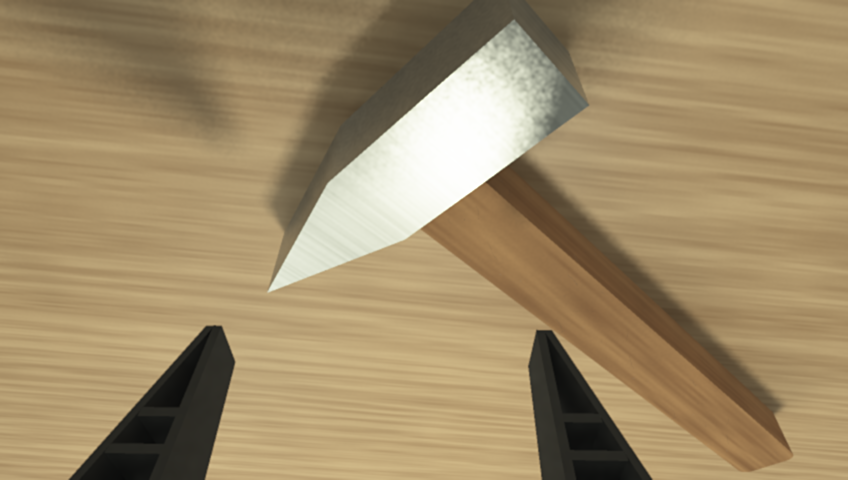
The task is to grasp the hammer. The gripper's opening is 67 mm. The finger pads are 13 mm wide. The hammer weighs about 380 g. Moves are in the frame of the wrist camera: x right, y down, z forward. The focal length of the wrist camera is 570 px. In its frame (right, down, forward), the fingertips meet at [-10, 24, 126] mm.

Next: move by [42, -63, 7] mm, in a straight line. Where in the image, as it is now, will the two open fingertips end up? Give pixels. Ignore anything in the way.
[417, 68] and [704, 71]

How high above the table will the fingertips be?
1 mm

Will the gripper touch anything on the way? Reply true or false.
true

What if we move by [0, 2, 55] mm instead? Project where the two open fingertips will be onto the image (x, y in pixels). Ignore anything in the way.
[288, 318] and [499, 321]

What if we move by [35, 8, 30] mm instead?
[392, 352] and [638, 355]
